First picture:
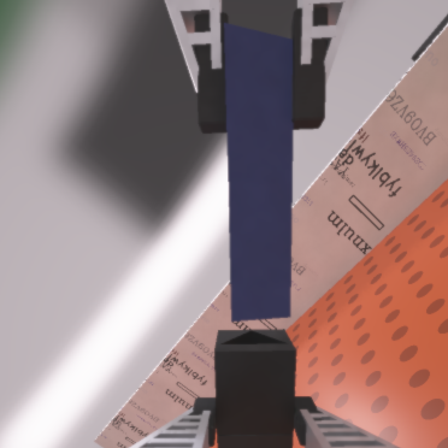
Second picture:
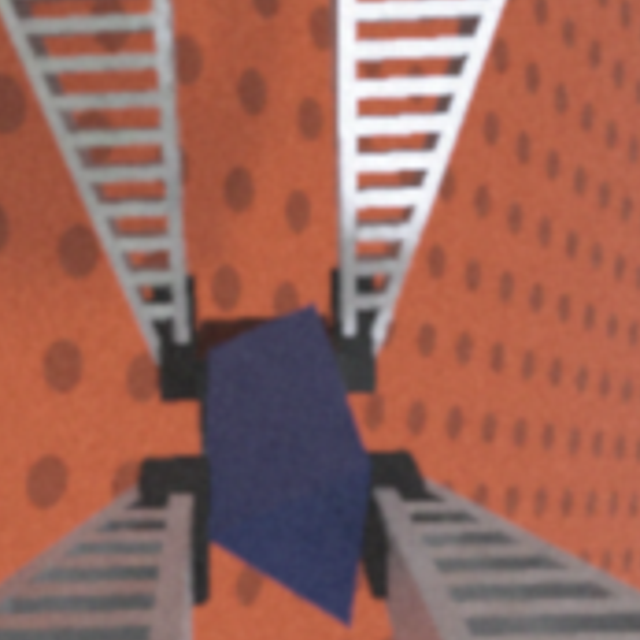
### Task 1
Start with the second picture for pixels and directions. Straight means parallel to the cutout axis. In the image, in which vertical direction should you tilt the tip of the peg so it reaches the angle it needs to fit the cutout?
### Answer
Down

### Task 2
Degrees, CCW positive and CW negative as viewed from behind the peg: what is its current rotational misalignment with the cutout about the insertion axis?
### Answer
23°

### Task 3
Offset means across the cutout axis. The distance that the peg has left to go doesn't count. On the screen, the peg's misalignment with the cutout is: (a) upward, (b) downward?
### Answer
(a) upward
